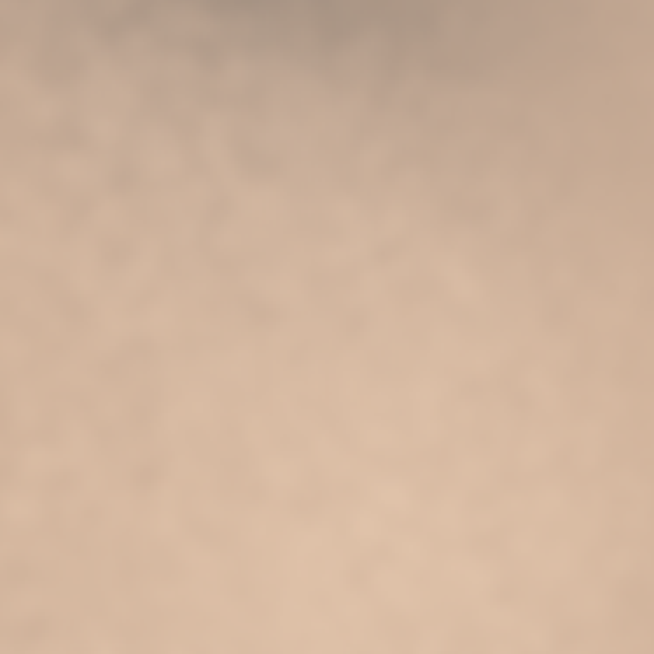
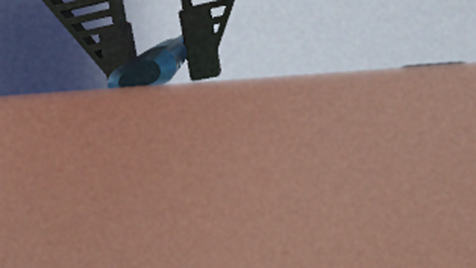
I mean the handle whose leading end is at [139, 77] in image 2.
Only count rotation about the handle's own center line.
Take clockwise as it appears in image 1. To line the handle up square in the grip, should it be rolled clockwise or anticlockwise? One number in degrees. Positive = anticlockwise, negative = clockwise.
19
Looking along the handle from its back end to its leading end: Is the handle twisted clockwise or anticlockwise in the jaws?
Clockwise
